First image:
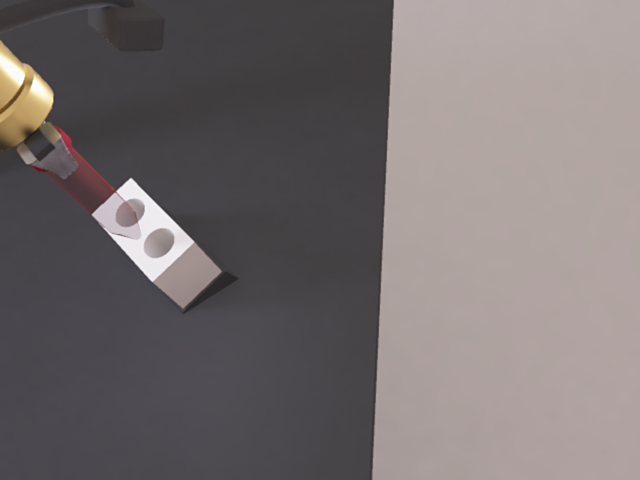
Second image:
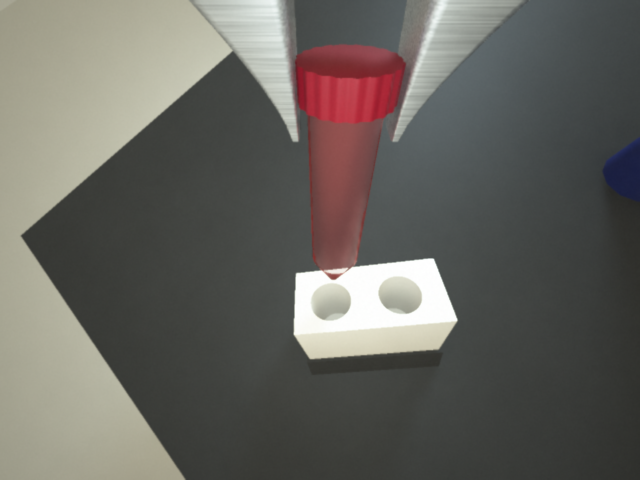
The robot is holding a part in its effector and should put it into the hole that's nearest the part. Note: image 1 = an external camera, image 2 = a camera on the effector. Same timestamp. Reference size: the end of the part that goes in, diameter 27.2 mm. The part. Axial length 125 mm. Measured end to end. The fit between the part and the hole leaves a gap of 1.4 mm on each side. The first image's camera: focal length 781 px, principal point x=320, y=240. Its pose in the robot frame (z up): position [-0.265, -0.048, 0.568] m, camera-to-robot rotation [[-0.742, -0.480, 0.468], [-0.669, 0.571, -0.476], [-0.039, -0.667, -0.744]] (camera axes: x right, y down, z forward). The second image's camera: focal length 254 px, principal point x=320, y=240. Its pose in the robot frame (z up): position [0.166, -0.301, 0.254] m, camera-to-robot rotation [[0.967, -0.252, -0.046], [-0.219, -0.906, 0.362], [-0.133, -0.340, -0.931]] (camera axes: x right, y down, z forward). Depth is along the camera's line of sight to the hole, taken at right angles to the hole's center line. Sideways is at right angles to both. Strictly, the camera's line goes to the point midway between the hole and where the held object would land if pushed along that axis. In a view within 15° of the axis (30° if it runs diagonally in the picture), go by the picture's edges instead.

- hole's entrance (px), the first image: x=158, y=242
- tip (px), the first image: x=138, y=236
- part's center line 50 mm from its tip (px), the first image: x=103, y=202
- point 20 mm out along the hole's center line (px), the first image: x=147, y=232
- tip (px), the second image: x=333, y=276
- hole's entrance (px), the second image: x=330, y=300
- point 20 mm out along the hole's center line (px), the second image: x=327, y=287
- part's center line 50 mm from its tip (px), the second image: x=337, y=225
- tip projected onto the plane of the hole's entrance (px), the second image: x=336, y=289
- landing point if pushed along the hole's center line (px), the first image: x=148, y=246
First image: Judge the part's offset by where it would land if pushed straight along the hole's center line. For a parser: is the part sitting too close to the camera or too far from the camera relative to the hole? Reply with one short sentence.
It is too far from the camera.
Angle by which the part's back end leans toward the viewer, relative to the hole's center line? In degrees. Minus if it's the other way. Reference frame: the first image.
-9
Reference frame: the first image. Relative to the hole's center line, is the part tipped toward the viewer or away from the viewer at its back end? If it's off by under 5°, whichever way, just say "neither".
away
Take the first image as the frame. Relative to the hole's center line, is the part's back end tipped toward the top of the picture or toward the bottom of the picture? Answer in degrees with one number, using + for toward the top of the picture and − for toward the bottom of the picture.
0
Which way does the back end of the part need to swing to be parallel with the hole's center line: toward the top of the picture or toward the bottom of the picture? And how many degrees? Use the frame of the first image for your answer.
0°
